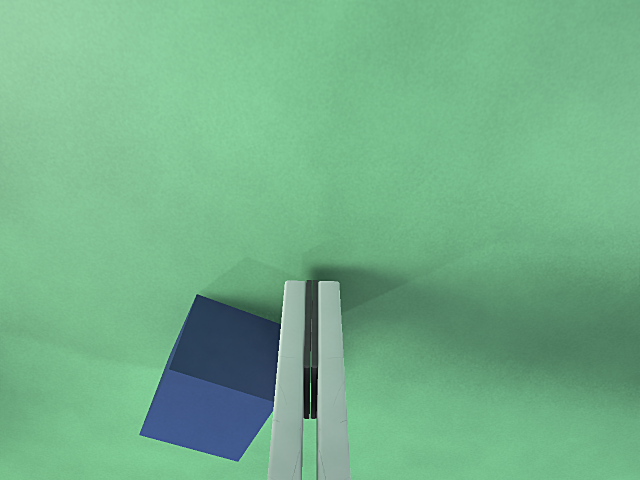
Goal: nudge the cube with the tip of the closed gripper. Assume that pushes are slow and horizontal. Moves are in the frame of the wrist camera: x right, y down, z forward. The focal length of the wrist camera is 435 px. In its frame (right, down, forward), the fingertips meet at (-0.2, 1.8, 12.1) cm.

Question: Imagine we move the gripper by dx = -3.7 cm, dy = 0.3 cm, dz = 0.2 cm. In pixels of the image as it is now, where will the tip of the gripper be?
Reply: (179, 317)

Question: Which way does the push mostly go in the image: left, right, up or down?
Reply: left

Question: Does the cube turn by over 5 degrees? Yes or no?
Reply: Yes
